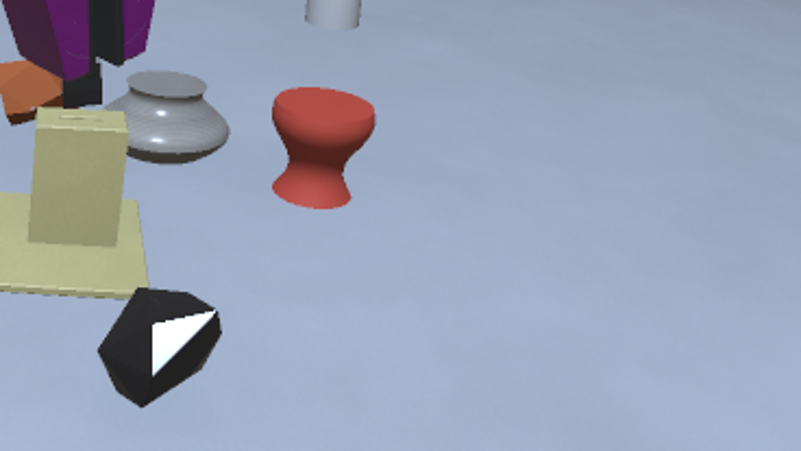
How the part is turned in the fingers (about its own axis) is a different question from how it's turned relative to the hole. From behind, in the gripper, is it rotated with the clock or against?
with
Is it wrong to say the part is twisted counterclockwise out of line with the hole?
No
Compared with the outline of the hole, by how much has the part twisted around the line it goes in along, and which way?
Anticlockwise, 9°.
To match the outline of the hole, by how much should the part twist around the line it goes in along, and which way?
Clockwise, 9°.
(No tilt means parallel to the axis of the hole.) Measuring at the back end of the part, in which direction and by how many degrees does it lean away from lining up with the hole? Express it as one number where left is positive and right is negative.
+5°
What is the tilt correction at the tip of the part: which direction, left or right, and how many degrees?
Left, 5°
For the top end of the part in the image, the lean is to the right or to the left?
left
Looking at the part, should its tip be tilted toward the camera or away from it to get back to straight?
toward
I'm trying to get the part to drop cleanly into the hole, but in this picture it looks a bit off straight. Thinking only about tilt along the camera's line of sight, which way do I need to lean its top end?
Away from the camera
